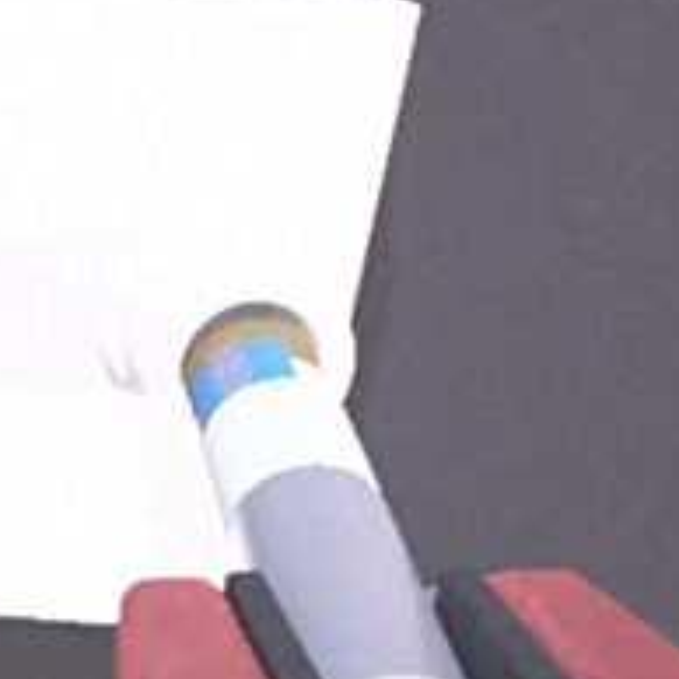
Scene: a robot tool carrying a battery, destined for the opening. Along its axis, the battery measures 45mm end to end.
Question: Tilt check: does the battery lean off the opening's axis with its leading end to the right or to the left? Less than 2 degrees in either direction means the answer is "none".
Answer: none
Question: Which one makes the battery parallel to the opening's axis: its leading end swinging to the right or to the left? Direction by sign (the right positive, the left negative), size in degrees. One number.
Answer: -1
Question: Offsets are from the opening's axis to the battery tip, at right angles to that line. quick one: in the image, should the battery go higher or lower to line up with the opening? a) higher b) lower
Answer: b
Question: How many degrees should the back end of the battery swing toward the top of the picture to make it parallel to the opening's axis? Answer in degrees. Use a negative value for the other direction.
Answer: 10
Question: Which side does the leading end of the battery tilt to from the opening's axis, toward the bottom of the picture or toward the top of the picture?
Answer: Up
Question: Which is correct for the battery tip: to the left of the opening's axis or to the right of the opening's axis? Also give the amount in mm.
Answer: 2.3 mm left
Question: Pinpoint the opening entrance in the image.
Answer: [250, 367]
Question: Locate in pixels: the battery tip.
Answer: [249, 375]
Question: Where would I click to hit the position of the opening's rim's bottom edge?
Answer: [240, 432]
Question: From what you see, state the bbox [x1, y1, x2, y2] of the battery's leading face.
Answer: [186, 319, 314, 428]
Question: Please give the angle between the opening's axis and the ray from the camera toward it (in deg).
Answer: 23
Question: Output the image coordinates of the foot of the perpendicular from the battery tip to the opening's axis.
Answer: [275, 401]
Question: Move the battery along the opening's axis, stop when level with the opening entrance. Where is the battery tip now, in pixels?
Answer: [226, 341]
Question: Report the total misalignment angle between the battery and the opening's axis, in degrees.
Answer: 10
